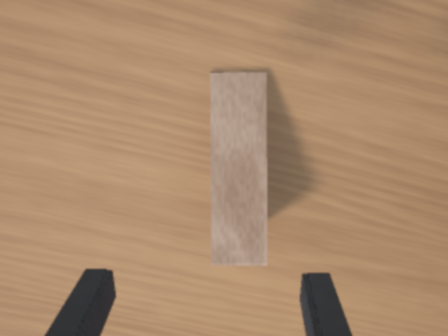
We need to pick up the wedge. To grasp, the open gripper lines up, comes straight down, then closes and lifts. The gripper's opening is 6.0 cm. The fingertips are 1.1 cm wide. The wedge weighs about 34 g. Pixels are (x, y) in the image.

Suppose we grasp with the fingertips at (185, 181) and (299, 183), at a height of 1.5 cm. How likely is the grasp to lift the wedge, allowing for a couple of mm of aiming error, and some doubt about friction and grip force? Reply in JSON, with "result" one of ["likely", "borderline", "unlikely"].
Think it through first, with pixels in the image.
Way in: clear.
The fingers overlap it by 1.5 cm from their tips.
Width at the pads: 2.7 cm
Once gripped, the pads press on it head-on.
Weight: about 34 g
Center of mass: (239, 185), 0.2 cm horizontally from the middle of where it's gripped
The pads can hold that.
Answer: {"result": "likely"}
